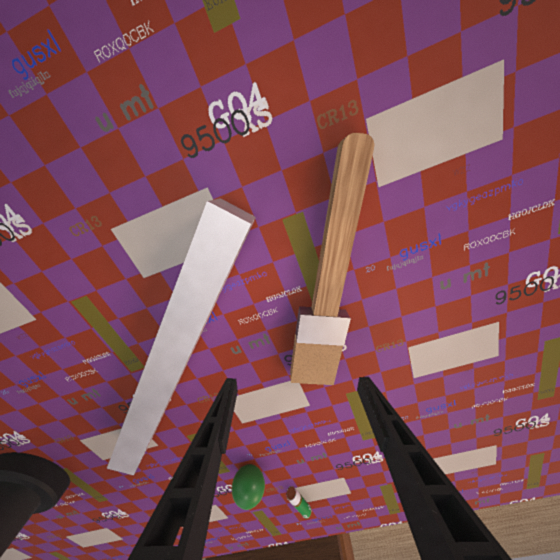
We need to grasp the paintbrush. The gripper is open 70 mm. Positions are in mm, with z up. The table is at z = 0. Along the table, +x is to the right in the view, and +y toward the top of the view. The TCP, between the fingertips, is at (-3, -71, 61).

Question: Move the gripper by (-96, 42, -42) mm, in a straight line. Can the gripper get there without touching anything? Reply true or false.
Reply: false
